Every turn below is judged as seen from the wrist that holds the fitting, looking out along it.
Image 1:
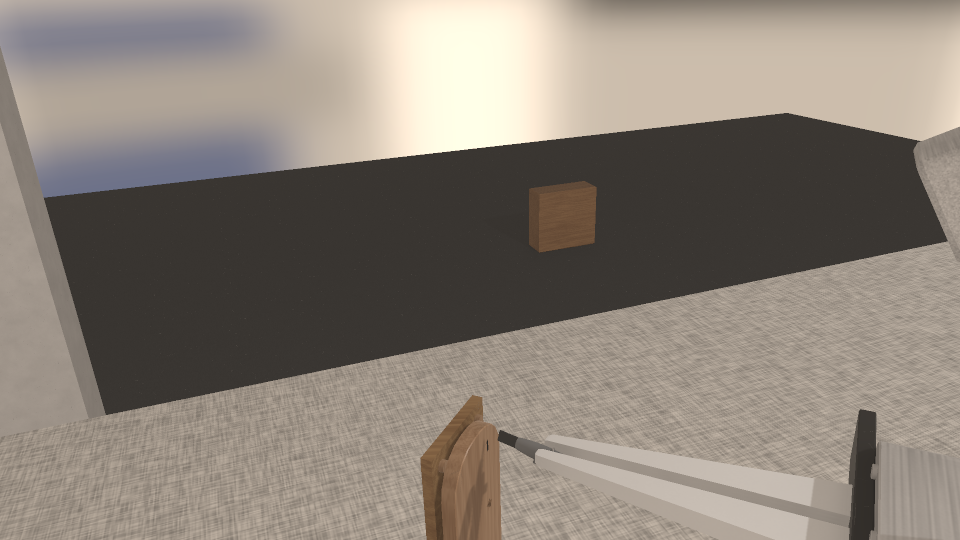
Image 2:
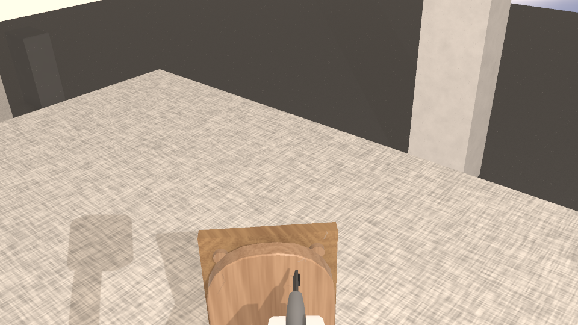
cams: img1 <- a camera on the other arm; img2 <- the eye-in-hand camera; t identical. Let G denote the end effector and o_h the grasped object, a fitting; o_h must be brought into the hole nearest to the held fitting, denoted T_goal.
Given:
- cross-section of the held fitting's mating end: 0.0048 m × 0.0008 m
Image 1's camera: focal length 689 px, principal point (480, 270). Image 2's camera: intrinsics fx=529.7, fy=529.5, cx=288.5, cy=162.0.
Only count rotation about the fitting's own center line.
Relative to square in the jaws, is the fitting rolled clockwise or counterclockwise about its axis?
Clockwise
